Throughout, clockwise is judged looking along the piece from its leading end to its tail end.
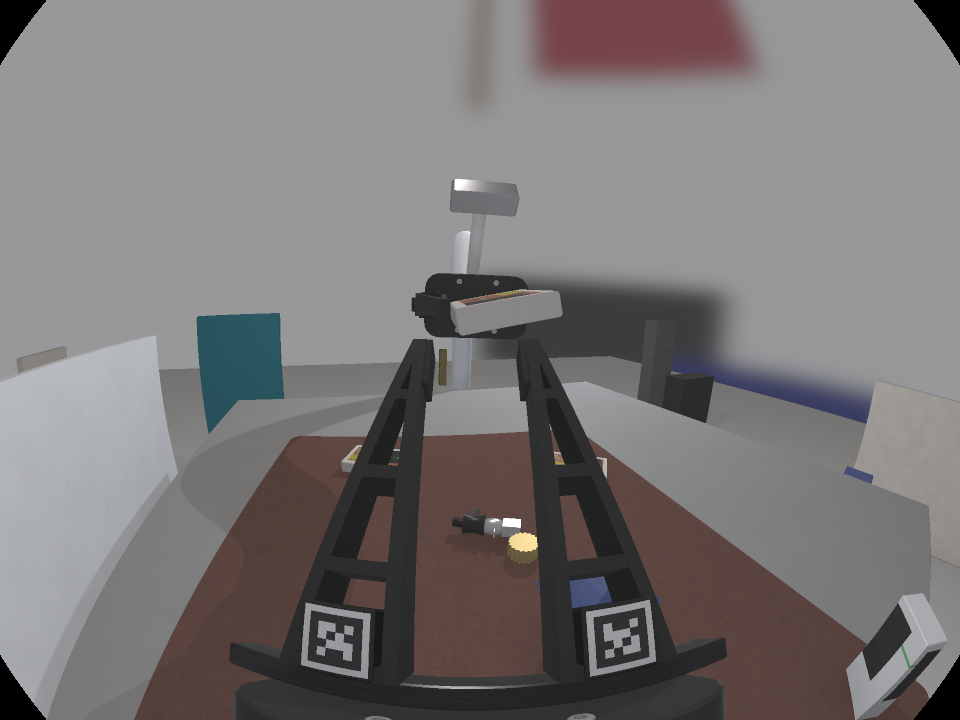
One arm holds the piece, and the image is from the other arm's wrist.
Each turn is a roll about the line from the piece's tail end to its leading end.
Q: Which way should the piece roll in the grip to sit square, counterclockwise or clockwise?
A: Clockwise
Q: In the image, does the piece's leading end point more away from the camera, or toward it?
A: Toward
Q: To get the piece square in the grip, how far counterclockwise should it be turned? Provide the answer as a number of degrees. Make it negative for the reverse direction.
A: -13
